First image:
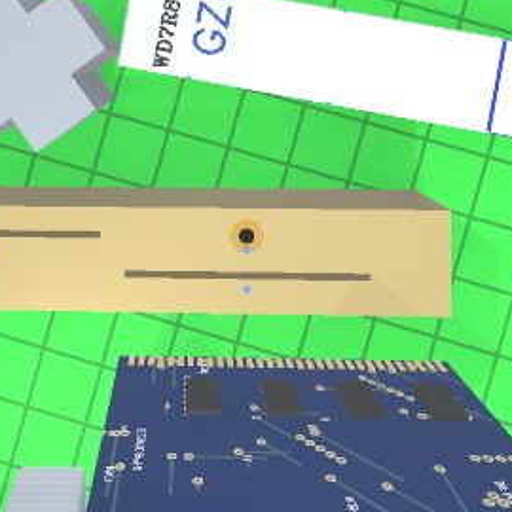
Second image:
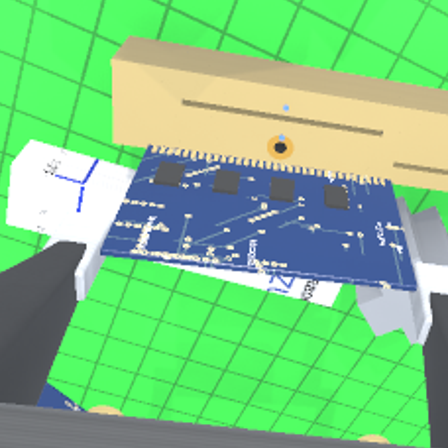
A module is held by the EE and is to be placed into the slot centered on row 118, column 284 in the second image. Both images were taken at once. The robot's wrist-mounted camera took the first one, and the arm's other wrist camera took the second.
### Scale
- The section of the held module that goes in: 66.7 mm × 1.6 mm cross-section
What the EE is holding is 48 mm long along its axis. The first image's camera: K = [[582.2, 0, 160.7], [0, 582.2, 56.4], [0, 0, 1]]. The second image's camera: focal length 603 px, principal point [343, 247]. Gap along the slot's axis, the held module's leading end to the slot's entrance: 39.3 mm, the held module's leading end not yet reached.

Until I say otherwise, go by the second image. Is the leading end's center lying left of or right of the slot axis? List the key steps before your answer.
Leading end at [273, 164], slot at [284, 118]
Gap along the axis ≈ 39.3 mm
Pushed straight in, it lands at [277, 108]
Its miss has a component of 7.7 px left
Scale that way ≈ 3.05 px/mm
Offset = 7.7 / 3.05 = 2.5 mm
So: Left
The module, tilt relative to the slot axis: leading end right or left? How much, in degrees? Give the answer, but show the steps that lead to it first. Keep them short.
Leading end at [273, 164]
30 mm back along its center line: [268, 224]
If it were straight, that would be at [268, 224]
The difference has a component of 0.0 px right
At about 4.28 px/mm, that's 0.0 / 4.28 = 0.0 mm
Its back end leans asin(0.0 / 30) = 0° that way
So: 0°
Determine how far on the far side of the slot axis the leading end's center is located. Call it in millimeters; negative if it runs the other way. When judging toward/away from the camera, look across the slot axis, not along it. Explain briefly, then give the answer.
The second image: leading end at [273, 164], slot at [284, 118]
The first image: leading end at [281, 361], slot at [246, 275]
Let g be the gap along the axis, d the offset away from the second image's camera, and s the offset to the right in the second image
s ≈ -2.5 mm
In the second image it looks 12.8 mm out along the axis: 0.4 g + 0.92 d + 0.01 s = 12.8
In the first image it looks 17.6 mm out along the axis: 0.36 g - 0.91 d - 0.19 s = 17.6
Solving: g = 39.5 mm, d = -3.2 mm
So: -3.2
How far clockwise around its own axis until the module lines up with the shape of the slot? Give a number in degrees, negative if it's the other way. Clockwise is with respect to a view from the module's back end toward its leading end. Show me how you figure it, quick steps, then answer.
Across its leading end, its midline runs from [153, 147] to [386, 181]
Matched to the slot, that would run from [153, 147] to [386, 181]
So it's rolled about 0°
So: 0
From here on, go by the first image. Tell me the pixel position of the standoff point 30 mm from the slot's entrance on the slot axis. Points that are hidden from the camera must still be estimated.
[261, 326]
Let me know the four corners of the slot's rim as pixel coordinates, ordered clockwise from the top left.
[127, 270], [367, 273], [367, 281], [127, 277]
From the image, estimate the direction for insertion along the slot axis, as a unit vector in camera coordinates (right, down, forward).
[0.04, 0.00, 1.00]
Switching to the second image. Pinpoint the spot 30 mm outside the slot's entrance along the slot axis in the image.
[282, 160]
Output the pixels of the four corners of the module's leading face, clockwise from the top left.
[153, 144], [386, 178], [385, 183], [153, 150]
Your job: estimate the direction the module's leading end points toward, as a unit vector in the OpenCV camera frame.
[-0.06, -0.58, 0.81]
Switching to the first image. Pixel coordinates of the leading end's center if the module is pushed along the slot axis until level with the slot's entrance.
[256, 286]
